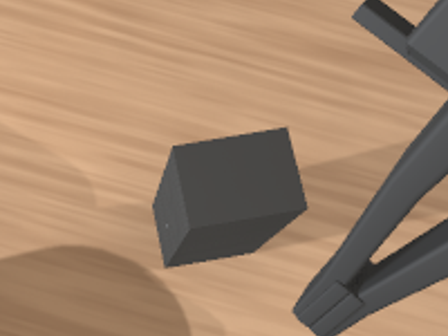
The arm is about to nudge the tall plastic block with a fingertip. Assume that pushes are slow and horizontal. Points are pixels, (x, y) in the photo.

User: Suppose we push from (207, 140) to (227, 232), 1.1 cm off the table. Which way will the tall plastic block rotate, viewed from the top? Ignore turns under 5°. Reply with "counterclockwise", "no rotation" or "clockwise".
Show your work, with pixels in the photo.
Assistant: In the photo, it goes mostly down.
The center of mass is at (218, 206). Projected to the push's height, it's at (205, 224).
The push's line passes right of the center of mass.
Pushing down, right of the center of mass, turns it clockwise.
Answer: clockwise
